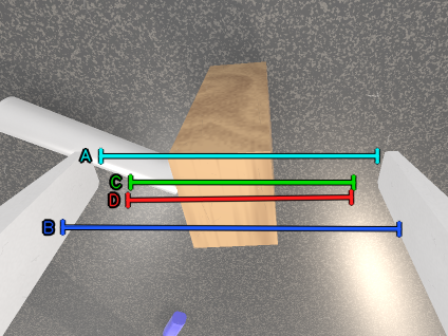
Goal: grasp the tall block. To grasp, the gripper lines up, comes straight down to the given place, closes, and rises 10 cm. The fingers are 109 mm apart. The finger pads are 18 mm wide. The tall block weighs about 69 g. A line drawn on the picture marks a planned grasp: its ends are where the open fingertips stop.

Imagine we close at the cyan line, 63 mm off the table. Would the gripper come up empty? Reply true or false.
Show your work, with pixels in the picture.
Open fingertips: (100, 156) and (377, 155)
Way in: clear.
The fingers overlap it by 18 mm from their tips.
Width at the pads: 32 mm
Once gripped, the pads press on it head-on.
Weight: about 69 g
Center of mass: (237, 136), 7 mm horizontally from the middle of where it's gripped
The pads can hold that.
Answer: false
